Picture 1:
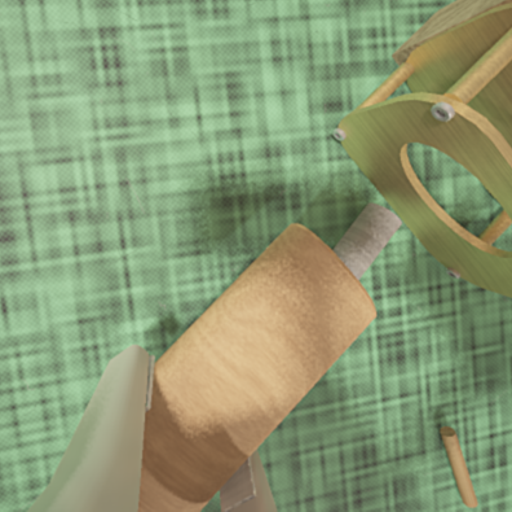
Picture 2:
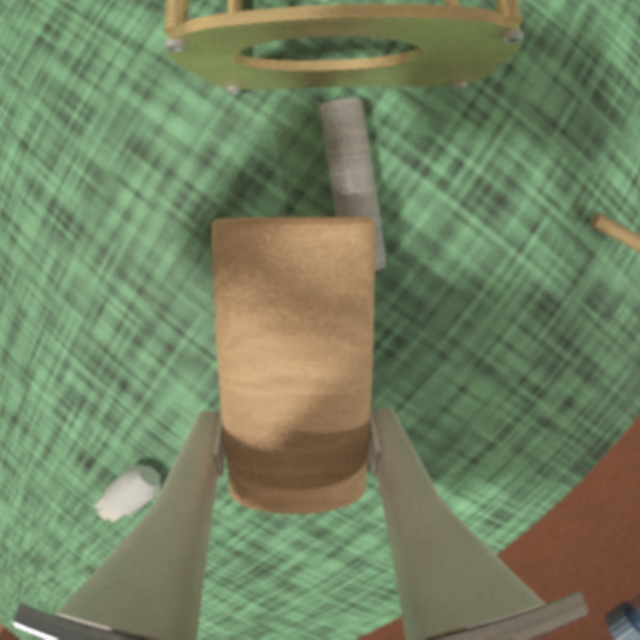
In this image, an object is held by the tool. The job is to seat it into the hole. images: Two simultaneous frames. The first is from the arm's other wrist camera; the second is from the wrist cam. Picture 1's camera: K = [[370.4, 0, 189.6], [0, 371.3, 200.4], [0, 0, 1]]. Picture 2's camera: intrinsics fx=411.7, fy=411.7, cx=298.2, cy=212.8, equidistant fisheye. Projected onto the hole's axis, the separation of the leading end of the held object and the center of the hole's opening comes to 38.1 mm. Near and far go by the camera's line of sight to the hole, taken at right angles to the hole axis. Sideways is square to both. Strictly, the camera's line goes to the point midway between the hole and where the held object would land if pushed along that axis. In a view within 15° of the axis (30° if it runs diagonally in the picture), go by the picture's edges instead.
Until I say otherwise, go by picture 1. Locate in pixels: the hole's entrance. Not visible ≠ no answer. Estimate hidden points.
(457, 201)
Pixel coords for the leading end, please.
(335, 268)
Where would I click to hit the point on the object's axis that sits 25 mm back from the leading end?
(275, 332)
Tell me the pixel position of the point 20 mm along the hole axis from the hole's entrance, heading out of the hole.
(409, 250)
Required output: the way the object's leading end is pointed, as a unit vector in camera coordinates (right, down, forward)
[0.71, -0.69, 0.11]
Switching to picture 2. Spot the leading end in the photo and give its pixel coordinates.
(293, 218)
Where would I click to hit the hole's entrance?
(327, 55)
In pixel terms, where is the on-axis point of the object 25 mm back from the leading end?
(294, 319)
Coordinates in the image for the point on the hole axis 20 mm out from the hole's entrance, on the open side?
(329, 139)
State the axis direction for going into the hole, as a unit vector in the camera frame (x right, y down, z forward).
[-0.01, -1.00, -0.07]
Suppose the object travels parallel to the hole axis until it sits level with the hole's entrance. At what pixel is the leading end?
(291, 62)
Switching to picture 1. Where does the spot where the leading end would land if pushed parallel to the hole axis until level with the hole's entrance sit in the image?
(426, 178)
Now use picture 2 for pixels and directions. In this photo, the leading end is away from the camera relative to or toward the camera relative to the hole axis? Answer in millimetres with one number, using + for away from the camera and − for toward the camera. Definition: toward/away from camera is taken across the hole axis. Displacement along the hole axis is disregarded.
5.4
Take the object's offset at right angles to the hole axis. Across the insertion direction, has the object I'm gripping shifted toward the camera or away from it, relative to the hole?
It has shifted away from the camera.
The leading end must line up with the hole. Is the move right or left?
right
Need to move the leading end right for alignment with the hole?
yes
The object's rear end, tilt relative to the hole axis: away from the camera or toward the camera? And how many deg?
toward, 3°
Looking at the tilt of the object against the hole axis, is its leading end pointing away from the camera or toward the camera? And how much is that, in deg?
away, 3°
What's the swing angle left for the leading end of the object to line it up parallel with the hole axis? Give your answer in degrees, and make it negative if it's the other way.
0
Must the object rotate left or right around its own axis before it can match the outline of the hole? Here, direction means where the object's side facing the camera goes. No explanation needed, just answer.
left
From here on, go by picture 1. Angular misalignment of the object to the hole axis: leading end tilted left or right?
left
